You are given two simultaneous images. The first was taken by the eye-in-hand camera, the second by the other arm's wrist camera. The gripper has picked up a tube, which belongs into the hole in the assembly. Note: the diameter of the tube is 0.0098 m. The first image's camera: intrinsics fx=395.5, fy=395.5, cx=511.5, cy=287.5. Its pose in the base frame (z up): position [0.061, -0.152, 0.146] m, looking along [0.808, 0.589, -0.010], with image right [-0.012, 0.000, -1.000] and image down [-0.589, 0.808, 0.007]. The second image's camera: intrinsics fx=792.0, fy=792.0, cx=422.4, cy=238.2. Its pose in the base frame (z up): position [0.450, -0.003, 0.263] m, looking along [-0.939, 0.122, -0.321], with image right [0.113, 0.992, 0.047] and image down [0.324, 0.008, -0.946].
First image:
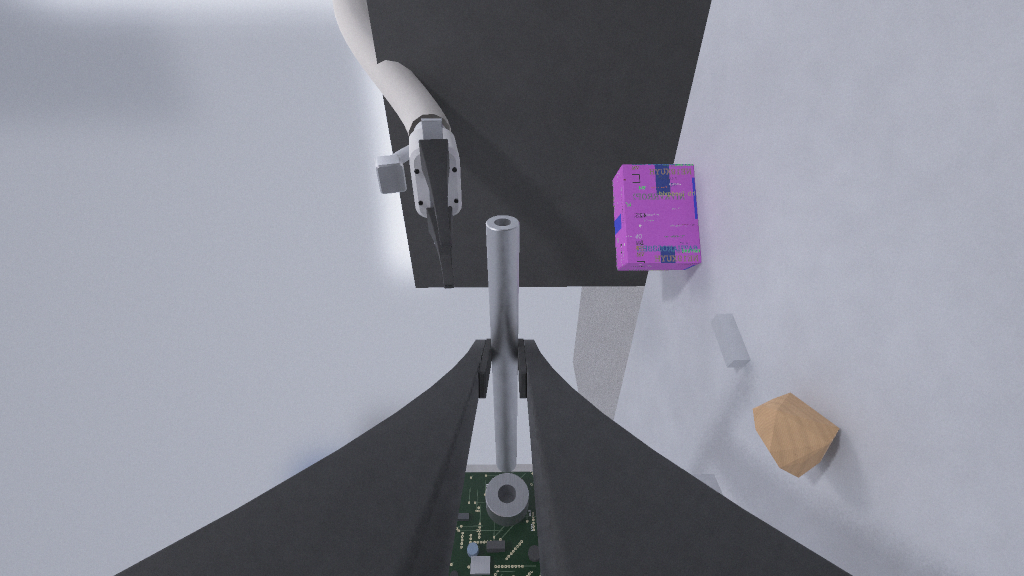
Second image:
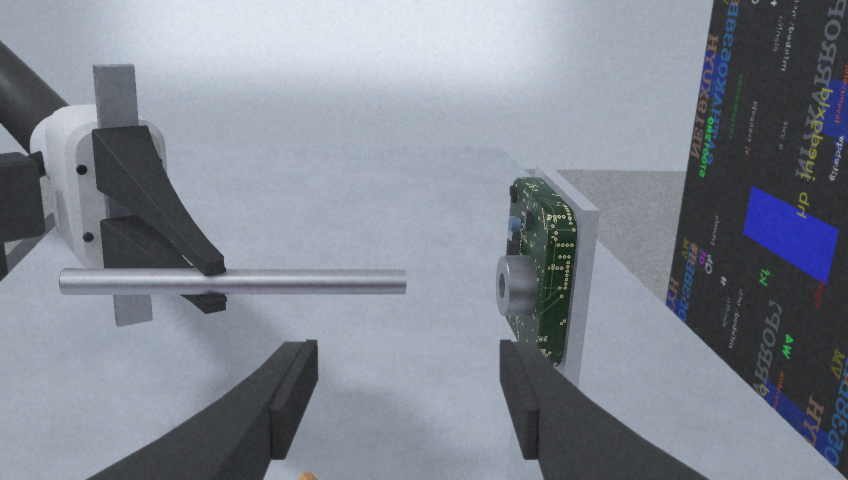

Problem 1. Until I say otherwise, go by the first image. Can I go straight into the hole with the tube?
Not yet. Move the tube 3.9 mm further from the camera. Then push it straight in.
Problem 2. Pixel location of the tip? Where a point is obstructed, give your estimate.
(506, 462)
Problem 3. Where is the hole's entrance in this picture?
(507, 493)
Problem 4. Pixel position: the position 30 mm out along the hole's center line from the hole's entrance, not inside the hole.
(506, 463)
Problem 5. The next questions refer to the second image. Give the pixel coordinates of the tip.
(405, 281)
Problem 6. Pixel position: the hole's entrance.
(501, 285)
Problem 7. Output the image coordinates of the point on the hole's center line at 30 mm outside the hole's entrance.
(425, 285)
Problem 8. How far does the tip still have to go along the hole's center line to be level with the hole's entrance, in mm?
37.6 mm
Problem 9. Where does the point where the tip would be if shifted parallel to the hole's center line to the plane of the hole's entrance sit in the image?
(499, 281)
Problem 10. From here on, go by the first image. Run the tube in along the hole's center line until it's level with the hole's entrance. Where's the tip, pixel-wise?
(507, 501)
